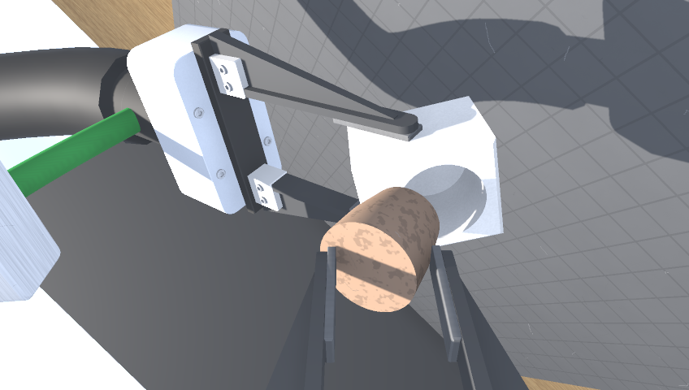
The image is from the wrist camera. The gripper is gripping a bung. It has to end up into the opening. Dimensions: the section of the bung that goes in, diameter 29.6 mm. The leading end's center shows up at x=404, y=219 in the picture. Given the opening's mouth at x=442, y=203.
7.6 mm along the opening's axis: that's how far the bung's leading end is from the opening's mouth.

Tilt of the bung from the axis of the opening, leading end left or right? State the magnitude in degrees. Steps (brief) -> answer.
Leading end at x=404, y=219
20 mm back along its center line: x=378, y=252
If it were straight, that would be at x=413, y=258
The difference has a component of 31.8 px left
At about 3.31 px/mm, that's 31.8 / 3.31 = 9.6 mm
Its back end leans asin(9.6 / 20) = 29° that way, so its leading end points right
So: 29° right

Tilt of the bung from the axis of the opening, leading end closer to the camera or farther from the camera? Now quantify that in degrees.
11° farther

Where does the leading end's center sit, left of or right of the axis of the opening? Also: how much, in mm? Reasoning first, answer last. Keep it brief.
Leading end at x=404, y=219, opening at x=442, y=203
Gap along the axis ≈ 7.6 mm
Pushed straight in, it lands at x=401, y=206
Its miss has a component of 40.2 px left
Scale that way ≈ 2.92 px/mm
Offset = 40.2 / 2.92 = 13.8 mm
So: 13.8 mm left
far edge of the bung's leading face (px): x=411, y=250
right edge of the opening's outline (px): x=485, y=190
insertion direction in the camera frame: [-0.03, -0.54, 0.84]
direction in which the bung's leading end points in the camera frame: [0.48, -0.47, 0.74]
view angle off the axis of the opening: 36°
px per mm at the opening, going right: 2.9
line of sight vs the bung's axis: 39°
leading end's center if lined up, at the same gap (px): x=446, y=215
